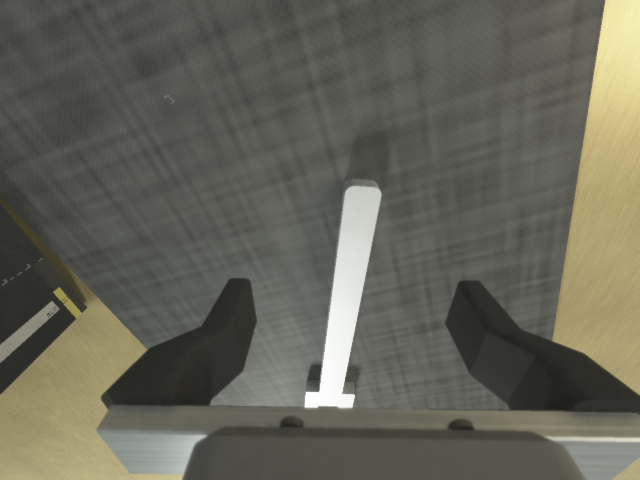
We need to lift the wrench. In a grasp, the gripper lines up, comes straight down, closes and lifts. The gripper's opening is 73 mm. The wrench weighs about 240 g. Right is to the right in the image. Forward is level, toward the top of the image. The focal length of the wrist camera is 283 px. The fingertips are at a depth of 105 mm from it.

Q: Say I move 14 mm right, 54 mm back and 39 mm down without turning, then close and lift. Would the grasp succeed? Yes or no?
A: Yes
